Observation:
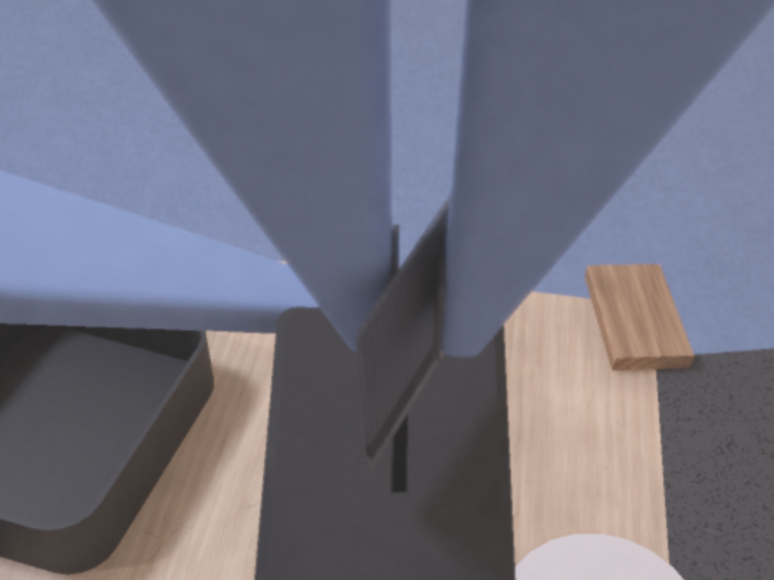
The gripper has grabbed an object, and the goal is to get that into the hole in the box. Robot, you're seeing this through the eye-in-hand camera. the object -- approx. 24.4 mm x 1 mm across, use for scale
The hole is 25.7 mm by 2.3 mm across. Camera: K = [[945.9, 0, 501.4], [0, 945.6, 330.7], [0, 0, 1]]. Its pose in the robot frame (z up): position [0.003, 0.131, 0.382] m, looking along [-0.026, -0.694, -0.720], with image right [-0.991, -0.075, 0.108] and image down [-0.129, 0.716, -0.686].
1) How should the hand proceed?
Tilt the object's tail end 3 deg to the far side, pivoting on its tip. Roll it 30 deg counterclockwise, as seen from its tail end. Move the object 1.7 mm left and 1.3 mm to the far side. Then slide it straight in.
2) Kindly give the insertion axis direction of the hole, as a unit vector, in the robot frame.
[0.01, -0.25, -0.97]
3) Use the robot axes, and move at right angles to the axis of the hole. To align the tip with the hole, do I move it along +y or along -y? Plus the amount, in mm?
-y, 1.0 mm
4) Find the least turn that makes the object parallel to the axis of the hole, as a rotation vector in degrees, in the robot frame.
[3, 0, 0]
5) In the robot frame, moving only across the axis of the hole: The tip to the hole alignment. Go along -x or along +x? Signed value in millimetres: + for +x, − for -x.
1.9
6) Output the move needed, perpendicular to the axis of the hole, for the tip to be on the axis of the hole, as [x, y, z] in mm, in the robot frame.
[1.9, -1.0, 0.3]
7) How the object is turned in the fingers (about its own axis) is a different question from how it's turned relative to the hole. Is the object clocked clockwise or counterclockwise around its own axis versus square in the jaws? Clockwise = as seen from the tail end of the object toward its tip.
Clockwise
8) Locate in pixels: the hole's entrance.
(400, 415)
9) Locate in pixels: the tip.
(412, 399)
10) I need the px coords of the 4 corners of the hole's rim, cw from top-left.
(394, 344), (408, 344), (407, 491), (392, 491)
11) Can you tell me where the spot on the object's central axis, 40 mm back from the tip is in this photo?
(415, 272)
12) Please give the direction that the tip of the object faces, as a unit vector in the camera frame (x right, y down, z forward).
[-0.09, 0.43, 0.90]
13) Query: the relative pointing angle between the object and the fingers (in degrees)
5 deg
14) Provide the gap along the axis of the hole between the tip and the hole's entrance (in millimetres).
8.9 mm
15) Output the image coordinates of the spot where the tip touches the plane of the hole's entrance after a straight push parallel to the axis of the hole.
(411, 422)
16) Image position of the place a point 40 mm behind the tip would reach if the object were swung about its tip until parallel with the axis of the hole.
(416, 254)
